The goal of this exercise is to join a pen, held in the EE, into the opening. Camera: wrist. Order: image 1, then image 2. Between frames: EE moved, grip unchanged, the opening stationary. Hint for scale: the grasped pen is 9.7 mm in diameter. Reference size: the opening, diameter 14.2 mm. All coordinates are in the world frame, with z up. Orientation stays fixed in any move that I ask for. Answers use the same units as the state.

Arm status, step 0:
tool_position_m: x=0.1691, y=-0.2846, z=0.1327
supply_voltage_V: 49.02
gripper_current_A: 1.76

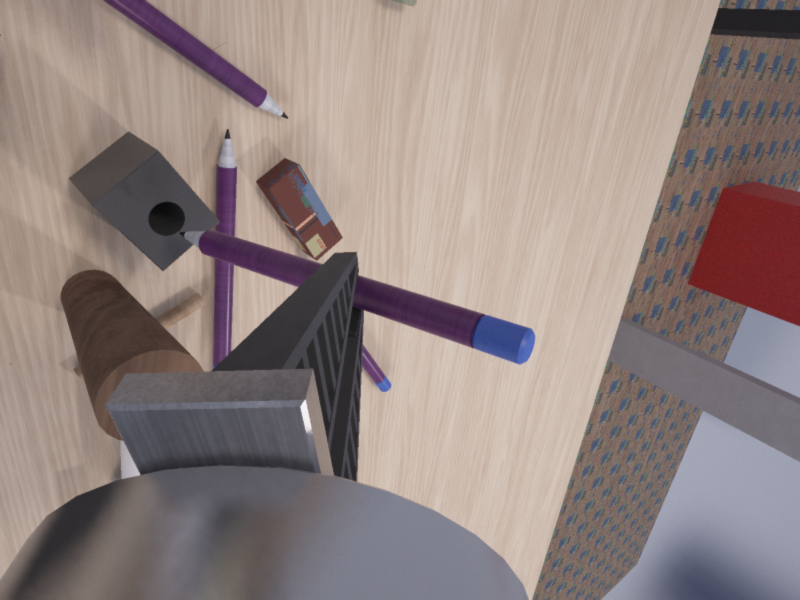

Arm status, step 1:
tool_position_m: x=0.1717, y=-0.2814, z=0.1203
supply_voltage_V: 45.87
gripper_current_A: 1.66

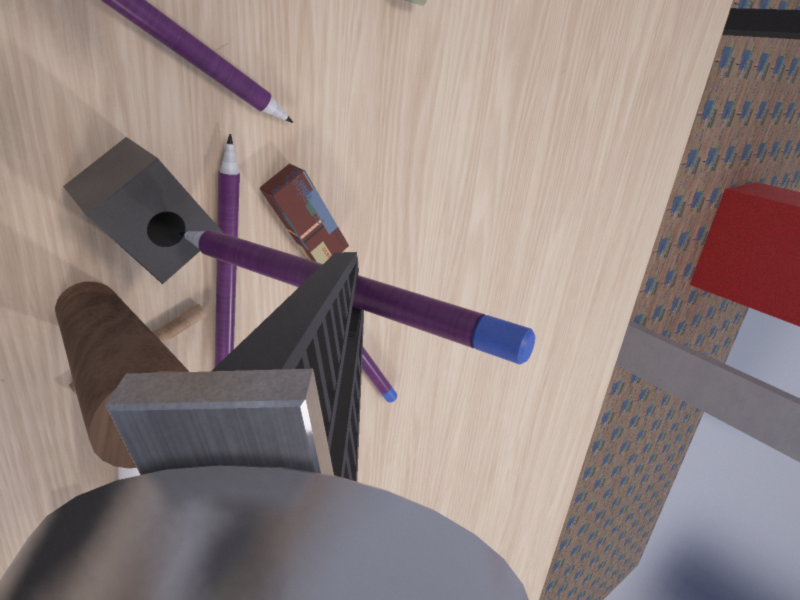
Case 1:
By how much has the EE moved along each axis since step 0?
x=0.0026, y=0.0032, z=-0.0124

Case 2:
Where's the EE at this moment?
x=0.1717, y=-0.2814, z=0.1203

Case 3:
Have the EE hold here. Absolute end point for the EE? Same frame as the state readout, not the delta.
x=0.1717, y=-0.2814, z=0.1203

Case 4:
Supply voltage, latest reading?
45.87 V
